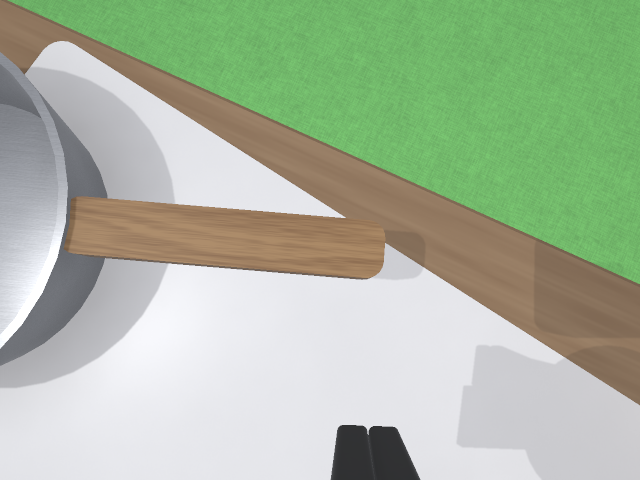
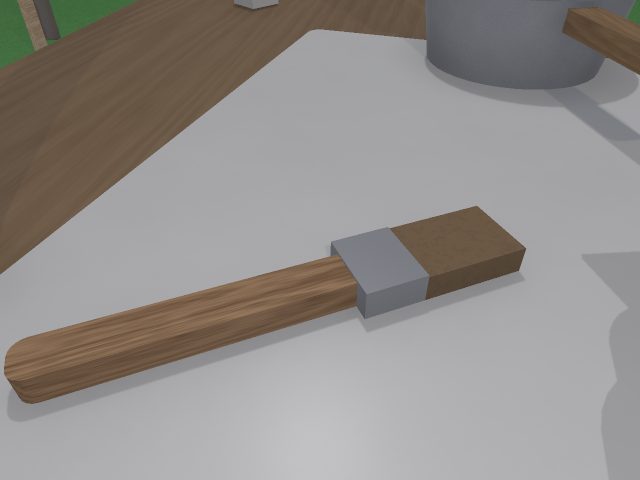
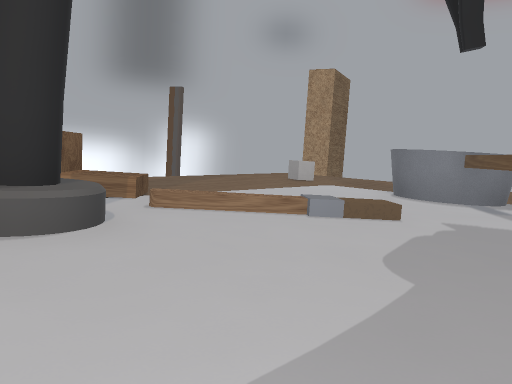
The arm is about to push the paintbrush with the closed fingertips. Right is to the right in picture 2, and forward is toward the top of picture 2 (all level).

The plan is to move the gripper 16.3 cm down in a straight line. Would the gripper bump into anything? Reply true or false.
true
